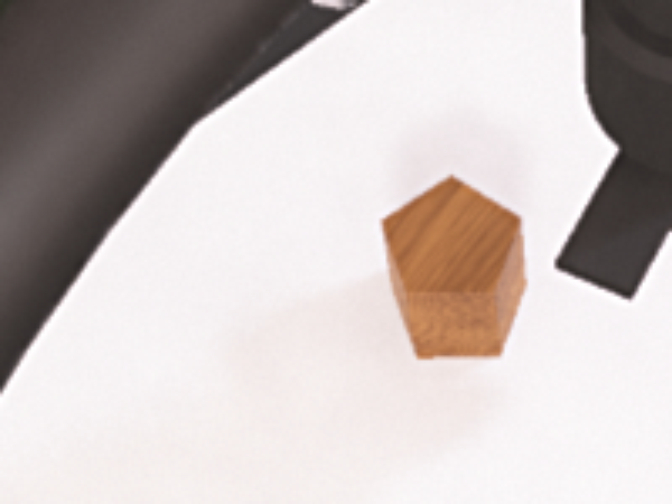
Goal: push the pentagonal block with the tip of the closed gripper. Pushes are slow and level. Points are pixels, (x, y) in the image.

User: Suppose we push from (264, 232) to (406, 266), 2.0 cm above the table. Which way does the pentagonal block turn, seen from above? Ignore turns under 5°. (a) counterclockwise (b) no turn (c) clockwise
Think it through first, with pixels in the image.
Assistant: In the image, it goes mostly right.
The center of mass is at (455, 273).
The push's line passes through the center of mass.
Pushing right, through the center of mass, slides it with almost no turn.
Answer: b
